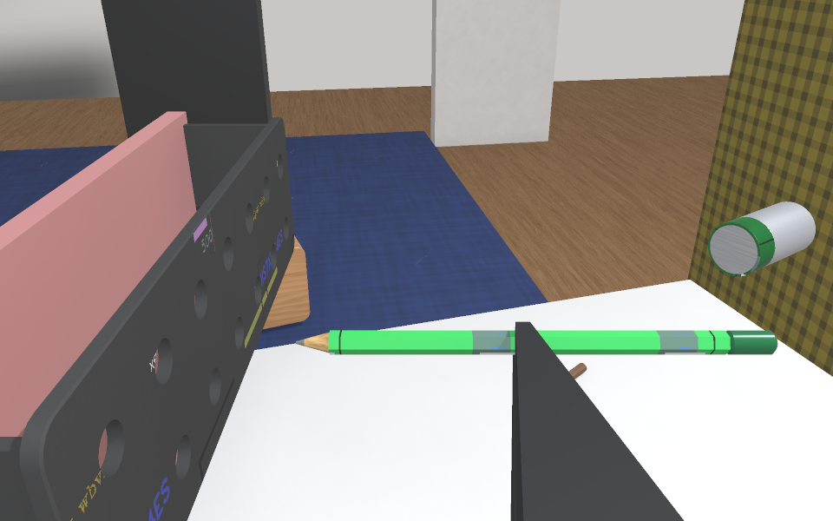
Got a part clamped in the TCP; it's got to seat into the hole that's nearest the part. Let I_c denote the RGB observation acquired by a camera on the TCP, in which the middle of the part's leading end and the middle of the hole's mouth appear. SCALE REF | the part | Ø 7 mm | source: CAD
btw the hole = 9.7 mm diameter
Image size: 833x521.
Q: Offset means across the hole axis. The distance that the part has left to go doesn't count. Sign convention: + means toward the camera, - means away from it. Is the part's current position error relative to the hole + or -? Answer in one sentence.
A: The error is +.
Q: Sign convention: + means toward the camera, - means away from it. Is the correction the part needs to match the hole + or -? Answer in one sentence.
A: The correction is -.
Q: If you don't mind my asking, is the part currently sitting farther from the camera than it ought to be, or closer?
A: closer
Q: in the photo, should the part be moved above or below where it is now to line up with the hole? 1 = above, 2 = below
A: 1
